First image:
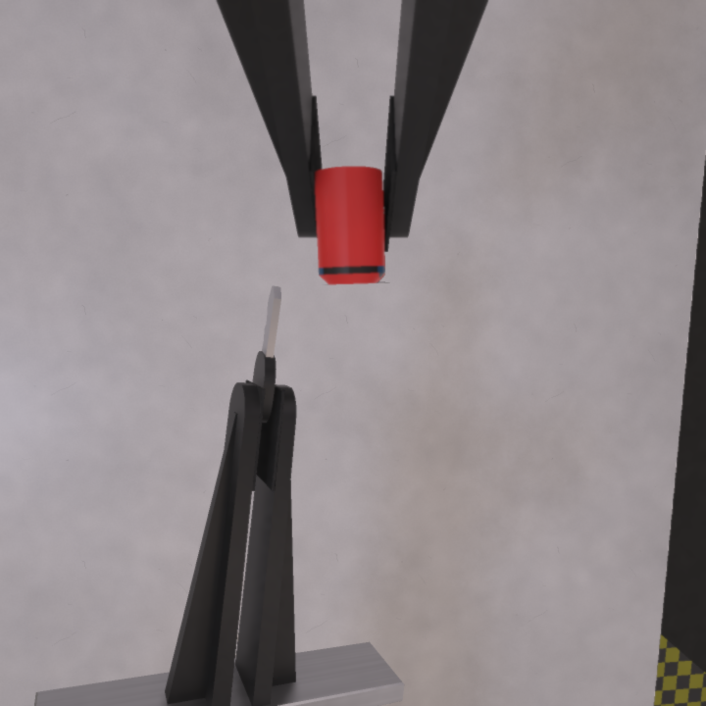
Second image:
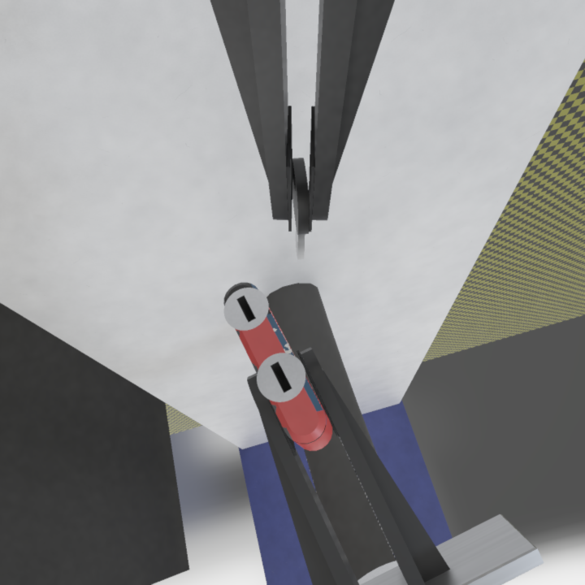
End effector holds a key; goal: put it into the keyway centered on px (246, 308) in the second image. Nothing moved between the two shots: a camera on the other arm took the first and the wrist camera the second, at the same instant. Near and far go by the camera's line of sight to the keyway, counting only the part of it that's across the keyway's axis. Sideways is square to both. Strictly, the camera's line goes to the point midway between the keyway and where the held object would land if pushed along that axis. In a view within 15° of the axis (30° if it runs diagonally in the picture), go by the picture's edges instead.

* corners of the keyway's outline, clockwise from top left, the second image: (236, 299), (244, 295), (256, 318), (248, 322)
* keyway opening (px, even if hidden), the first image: (361, 282)
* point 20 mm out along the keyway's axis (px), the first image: (363, 359)
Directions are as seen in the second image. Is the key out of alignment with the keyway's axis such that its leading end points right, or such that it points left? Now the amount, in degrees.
11° left
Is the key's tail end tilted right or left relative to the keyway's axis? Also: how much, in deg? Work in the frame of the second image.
11° right
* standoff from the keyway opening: 0.4 mm
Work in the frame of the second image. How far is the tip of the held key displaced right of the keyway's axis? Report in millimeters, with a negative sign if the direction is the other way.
23.2
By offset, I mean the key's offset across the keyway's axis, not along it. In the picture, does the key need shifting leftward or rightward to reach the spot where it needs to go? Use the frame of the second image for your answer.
It needs shifting leftward.
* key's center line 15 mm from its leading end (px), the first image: (269, 340)
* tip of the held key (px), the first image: (276, 286)
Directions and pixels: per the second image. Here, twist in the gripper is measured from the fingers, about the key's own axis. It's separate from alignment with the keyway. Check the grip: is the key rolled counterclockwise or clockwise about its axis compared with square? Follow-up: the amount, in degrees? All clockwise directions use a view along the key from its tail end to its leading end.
7° counterclockwise
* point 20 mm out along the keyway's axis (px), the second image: (227, 281)
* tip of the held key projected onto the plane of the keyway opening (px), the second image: (299, 254)
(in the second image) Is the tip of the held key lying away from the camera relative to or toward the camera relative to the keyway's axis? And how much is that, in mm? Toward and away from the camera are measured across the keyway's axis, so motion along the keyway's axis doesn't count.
9.4 mm away
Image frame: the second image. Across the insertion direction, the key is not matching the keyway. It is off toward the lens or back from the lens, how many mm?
Back from the lens, 9.4 mm.
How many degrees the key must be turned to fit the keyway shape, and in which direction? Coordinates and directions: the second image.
21° counterclockwise
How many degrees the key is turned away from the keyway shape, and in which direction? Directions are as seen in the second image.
21° clockwise
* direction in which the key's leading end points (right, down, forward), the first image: [0.15, -0.98, -0.13]
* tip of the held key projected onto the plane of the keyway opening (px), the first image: (276, 285)
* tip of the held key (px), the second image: (299, 253)
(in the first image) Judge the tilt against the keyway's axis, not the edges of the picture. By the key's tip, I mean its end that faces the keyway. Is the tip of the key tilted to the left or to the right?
The tip is tilted to the right.
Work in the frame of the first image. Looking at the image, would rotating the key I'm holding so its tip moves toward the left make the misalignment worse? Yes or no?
No
